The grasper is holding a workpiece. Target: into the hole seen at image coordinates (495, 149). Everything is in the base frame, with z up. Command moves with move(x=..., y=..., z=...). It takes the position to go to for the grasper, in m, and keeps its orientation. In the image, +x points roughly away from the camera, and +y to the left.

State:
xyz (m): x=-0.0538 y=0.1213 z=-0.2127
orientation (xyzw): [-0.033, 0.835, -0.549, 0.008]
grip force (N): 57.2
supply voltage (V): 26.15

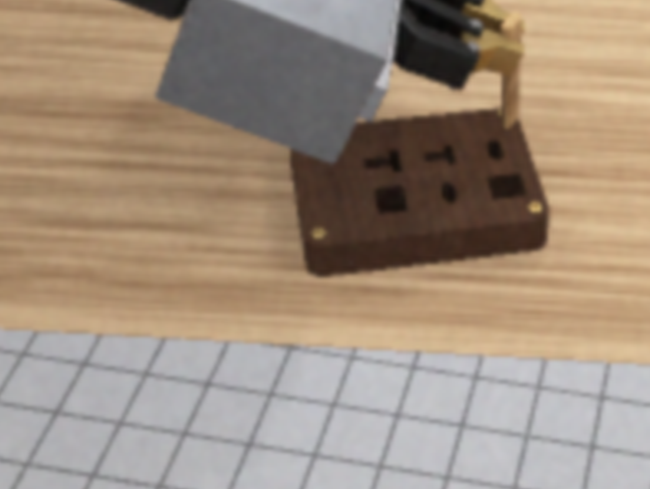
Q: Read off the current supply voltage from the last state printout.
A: 26.15 V
